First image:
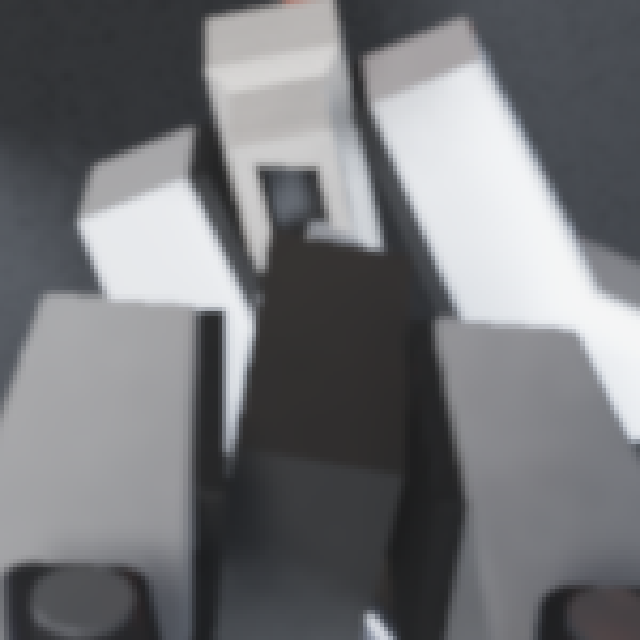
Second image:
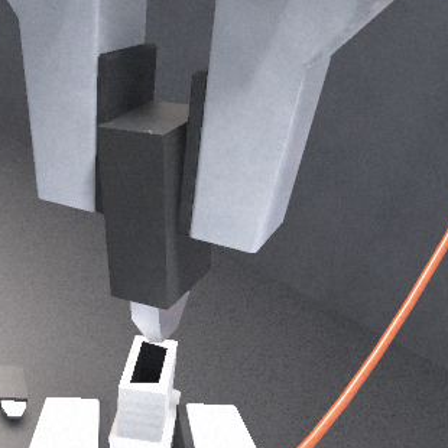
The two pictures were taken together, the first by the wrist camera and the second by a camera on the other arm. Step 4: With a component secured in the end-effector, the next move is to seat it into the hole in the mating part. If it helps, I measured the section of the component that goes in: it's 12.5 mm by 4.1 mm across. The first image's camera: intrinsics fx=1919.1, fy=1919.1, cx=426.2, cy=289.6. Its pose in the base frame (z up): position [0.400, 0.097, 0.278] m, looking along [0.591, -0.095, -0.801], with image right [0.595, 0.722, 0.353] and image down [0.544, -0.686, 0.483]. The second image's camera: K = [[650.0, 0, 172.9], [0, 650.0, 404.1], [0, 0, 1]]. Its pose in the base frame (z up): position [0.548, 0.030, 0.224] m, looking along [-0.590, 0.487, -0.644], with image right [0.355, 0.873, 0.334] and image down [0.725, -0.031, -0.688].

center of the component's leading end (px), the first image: (329, 260)
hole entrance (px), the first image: (302, 234)
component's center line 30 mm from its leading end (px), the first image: (302, 522)
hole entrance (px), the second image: (149, 362)
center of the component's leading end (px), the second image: (164, 334)
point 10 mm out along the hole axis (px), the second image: (154, 310)
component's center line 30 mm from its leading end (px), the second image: (158, 143)
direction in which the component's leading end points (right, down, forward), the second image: [0.02, 0.79, 0.61]
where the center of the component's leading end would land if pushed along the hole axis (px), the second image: (161, 362)
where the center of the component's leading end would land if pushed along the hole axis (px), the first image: (325, 224)

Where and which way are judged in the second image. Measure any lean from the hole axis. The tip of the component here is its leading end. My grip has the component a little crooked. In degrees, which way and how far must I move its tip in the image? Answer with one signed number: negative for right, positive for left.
6°

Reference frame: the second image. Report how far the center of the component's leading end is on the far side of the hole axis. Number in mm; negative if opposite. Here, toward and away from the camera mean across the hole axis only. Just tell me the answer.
+0.3

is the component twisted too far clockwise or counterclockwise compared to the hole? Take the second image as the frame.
clockwise

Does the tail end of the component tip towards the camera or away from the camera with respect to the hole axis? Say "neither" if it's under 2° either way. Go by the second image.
neither

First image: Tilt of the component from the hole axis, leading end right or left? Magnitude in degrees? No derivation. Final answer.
right, 6°

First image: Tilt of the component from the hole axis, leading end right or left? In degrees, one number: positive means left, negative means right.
-6
